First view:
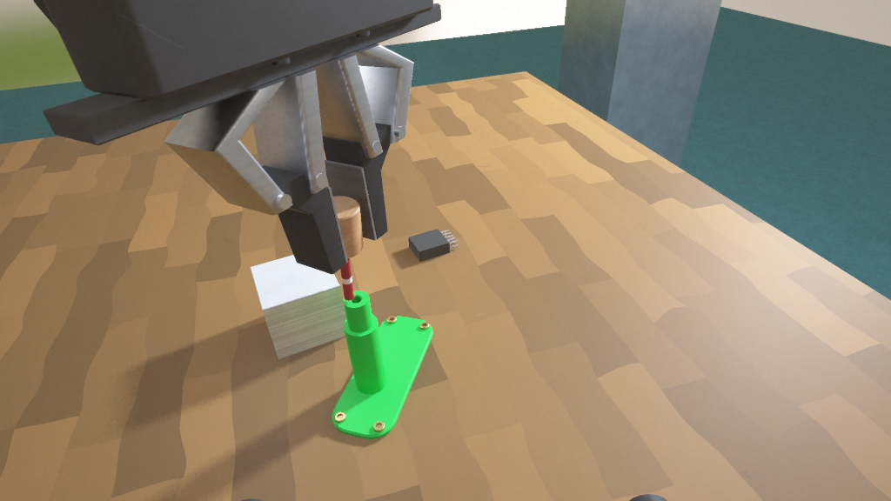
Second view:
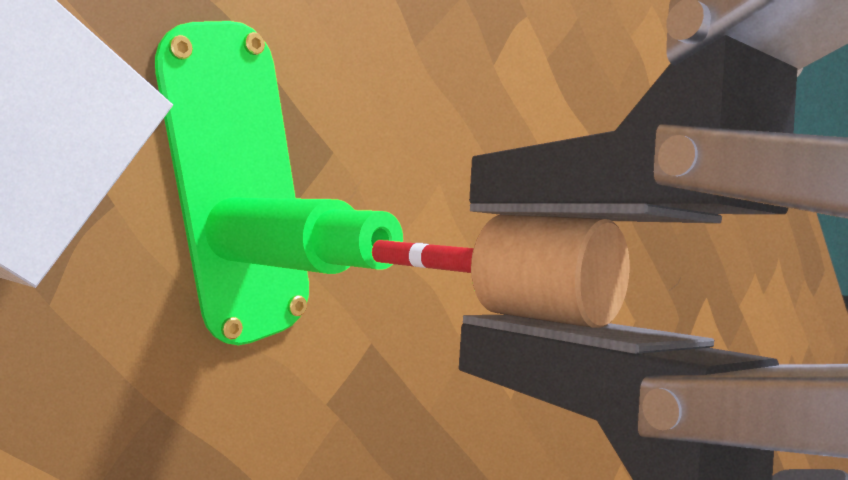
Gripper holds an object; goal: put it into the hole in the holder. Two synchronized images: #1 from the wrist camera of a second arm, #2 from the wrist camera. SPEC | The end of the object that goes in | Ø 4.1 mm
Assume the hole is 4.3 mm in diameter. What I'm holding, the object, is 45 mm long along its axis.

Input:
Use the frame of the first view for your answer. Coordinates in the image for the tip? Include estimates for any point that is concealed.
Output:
[349, 297]

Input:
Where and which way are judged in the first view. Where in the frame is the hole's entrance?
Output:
[356, 299]

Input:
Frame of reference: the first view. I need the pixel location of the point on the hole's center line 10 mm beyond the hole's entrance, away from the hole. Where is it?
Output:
[352, 280]

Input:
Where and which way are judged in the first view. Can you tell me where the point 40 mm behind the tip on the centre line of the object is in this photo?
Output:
[339, 217]

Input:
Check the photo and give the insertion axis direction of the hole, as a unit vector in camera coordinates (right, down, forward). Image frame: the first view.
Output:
[0.04, 0.81, 0.58]

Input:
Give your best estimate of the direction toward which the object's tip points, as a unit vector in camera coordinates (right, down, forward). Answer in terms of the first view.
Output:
[-0.03, 0.78, 0.62]

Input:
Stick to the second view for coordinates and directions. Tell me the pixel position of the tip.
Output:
[379, 251]

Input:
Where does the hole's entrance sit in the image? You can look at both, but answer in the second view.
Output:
[381, 240]

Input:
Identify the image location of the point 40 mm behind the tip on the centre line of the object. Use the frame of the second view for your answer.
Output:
[576, 271]

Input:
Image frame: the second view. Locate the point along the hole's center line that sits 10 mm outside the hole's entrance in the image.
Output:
[419, 243]

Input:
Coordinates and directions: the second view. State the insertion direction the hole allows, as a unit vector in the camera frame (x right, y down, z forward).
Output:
[-0.70, -0.05, 0.71]

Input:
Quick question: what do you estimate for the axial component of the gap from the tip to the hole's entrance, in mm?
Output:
1.7 mm

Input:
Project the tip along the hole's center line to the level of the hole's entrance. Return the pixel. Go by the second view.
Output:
[373, 250]

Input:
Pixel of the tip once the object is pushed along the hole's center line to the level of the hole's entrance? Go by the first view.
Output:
[349, 300]

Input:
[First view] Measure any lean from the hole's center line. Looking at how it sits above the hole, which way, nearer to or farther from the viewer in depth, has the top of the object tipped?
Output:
Toward the viewer

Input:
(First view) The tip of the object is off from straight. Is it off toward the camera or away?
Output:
away

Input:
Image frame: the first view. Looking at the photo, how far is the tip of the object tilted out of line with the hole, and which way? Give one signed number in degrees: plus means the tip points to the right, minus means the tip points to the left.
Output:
-3°
